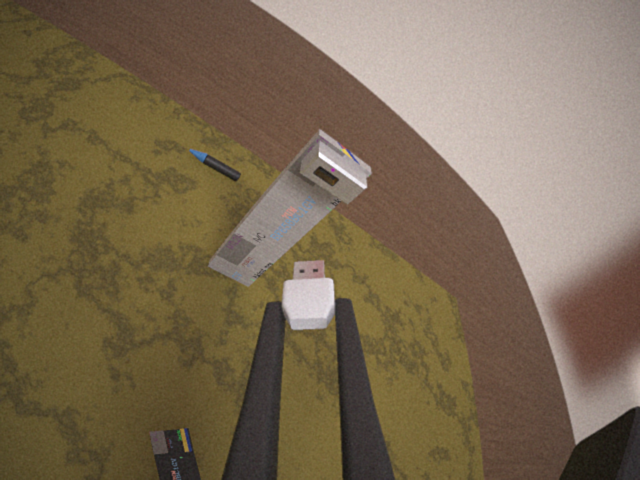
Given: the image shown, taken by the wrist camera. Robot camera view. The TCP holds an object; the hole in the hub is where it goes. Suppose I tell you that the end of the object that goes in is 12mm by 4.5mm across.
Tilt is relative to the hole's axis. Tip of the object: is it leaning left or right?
Left.
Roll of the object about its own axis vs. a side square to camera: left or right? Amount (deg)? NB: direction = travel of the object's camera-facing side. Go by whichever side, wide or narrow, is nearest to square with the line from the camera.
6° left
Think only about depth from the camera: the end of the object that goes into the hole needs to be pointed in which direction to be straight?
Toward the camera
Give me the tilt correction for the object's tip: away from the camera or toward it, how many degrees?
Toward the camera, 4°
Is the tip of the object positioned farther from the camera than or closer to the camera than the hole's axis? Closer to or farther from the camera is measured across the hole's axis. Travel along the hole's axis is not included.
Farther
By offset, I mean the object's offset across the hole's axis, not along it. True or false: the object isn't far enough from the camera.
False
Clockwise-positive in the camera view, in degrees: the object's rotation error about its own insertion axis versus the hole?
-43°
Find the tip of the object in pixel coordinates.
(309, 264)
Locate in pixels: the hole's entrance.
(326, 176)
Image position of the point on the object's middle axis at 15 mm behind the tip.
(308, 292)
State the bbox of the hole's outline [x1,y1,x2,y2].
[313, 166, 338, 185]
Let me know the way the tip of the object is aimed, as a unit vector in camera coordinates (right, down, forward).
[-0.01, -0.64, 0.77]
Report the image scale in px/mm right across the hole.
1.9
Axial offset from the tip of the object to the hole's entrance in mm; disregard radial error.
55 mm
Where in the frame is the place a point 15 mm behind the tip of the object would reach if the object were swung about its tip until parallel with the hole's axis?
(306, 294)
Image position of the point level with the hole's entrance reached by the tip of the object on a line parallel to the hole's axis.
(316, 185)
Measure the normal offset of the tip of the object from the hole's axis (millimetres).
8
